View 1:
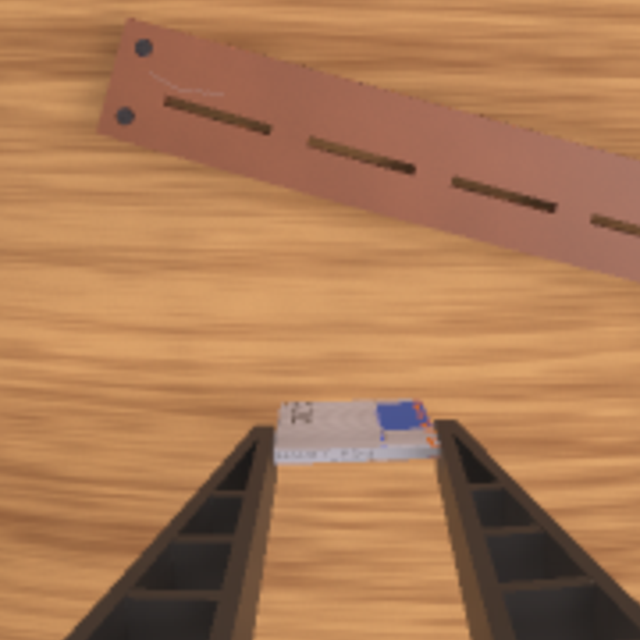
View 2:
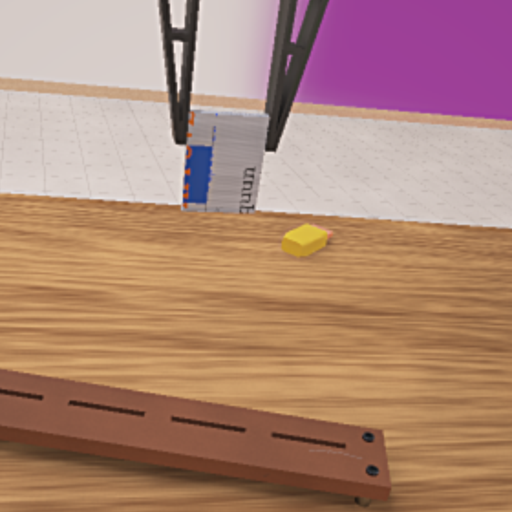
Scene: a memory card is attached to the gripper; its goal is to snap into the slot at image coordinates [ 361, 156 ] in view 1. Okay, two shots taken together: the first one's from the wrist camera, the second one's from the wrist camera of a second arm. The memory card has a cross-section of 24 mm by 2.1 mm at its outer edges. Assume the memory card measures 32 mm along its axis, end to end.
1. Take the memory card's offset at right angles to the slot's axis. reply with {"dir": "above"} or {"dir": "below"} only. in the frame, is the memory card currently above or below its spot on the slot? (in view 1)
{"dir": "below"}

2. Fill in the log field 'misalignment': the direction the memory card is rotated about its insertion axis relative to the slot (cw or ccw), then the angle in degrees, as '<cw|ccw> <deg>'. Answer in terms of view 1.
ccw 17

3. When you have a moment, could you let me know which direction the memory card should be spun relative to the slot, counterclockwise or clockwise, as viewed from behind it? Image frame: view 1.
Clockwise

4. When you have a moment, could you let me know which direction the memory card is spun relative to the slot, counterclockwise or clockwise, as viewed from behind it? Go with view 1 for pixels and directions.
Counterclockwise

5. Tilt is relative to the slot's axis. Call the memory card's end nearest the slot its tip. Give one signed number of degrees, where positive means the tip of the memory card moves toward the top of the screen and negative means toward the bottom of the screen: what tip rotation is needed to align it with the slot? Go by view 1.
5

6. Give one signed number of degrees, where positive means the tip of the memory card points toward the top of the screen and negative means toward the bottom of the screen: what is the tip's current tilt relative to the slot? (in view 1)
-5

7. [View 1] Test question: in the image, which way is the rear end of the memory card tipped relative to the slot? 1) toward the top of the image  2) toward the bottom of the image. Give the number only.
1

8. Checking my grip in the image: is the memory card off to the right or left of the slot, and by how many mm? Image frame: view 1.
Left, 2.6 mm

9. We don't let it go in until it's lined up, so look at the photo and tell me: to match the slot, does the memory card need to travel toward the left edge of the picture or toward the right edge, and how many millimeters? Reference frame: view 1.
Toward the right edge, 2.6 mm

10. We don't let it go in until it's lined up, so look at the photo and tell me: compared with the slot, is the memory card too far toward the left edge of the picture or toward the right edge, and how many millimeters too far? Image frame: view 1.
Toward the left edge, 2.6 mm
